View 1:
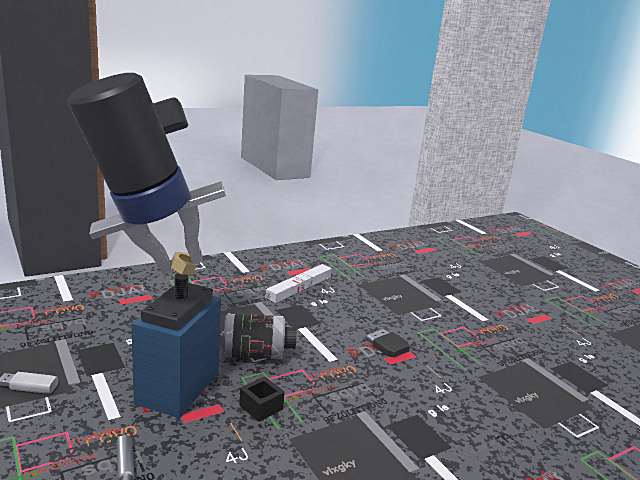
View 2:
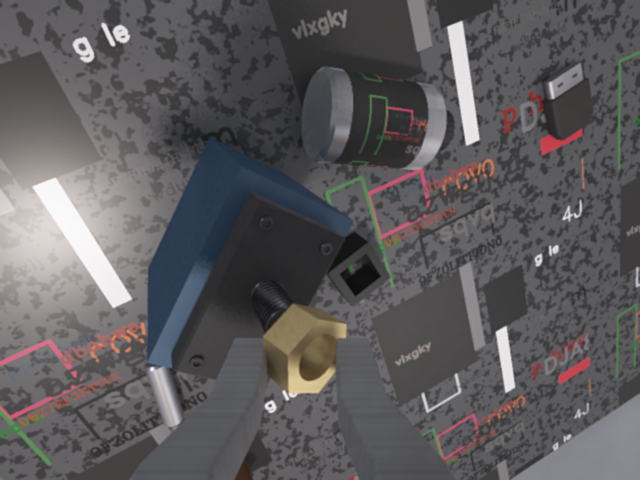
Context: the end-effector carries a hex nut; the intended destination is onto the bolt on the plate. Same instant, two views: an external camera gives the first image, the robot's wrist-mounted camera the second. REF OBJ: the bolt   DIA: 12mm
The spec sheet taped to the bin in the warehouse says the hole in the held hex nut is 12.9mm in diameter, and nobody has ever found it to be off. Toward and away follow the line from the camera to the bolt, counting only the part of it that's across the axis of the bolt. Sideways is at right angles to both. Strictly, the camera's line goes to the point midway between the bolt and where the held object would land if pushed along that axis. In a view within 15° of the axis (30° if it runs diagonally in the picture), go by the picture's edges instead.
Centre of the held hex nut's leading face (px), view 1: (181, 268)
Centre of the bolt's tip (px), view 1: (181, 275)
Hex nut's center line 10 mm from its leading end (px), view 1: (186, 258)
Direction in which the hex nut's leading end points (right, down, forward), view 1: [-0.45, 0.84, 0.30]
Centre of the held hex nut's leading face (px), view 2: (292, 339)
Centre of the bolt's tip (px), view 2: (285, 326)
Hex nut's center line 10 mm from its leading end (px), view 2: (318, 357)
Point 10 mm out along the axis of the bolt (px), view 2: (296, 346)
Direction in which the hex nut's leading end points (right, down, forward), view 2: [-0.67, -0.28, 0.68]
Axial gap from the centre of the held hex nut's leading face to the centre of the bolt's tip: 0.007 m
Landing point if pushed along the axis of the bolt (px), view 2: (285, 326)
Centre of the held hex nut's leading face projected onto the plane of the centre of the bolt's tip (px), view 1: (181, 275)

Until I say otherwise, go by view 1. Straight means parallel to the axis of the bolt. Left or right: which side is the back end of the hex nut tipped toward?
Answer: Right

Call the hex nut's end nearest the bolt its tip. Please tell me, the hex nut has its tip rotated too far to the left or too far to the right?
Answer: Too far to the left.

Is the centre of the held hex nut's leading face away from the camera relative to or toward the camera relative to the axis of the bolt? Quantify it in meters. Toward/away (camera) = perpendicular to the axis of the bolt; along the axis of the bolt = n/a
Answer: 0.000 m

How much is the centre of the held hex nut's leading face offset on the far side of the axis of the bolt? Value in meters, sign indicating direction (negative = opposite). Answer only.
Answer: 0.000
